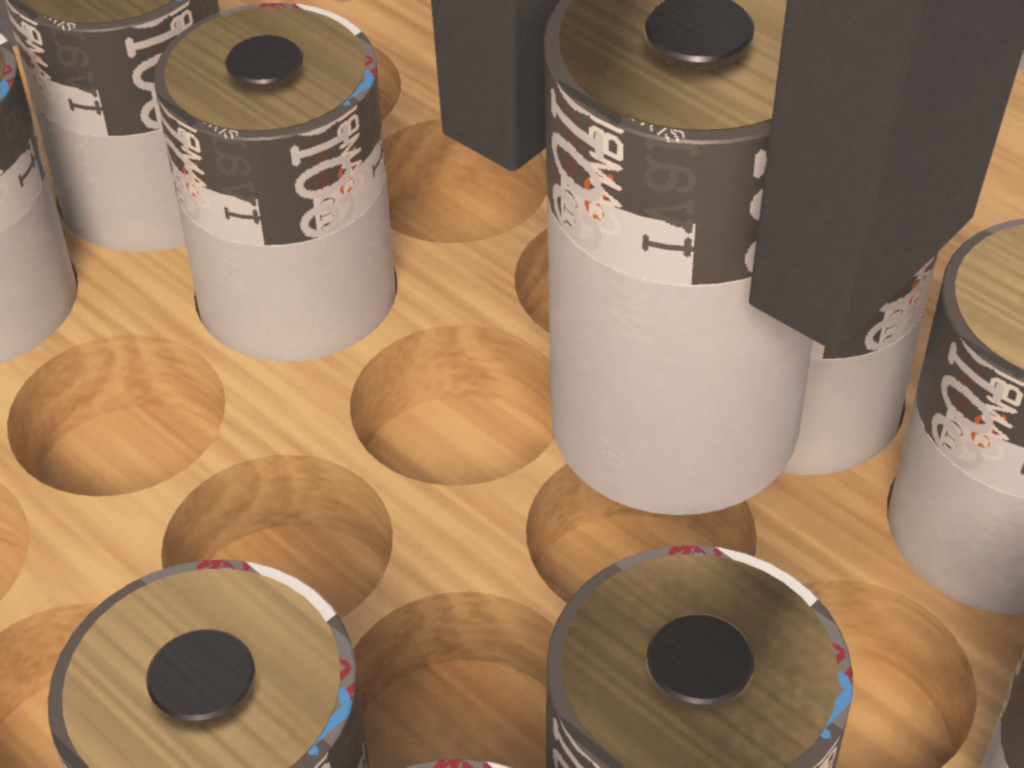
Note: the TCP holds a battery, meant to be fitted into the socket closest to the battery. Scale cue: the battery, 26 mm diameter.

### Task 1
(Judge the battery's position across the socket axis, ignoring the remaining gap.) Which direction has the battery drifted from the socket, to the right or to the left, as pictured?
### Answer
It has drifted to the right.

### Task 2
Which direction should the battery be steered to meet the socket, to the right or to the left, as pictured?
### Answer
It should be steered to the left.

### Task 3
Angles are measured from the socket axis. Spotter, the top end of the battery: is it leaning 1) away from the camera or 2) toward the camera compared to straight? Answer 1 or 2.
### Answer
2

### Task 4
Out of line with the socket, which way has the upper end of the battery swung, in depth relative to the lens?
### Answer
Toward the lens

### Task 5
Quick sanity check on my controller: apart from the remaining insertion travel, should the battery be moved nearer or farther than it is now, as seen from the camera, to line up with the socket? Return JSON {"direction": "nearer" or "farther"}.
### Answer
{"direction": "farther"}

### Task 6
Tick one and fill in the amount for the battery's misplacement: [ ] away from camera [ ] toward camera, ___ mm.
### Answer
Toward camera, 2.8 mm
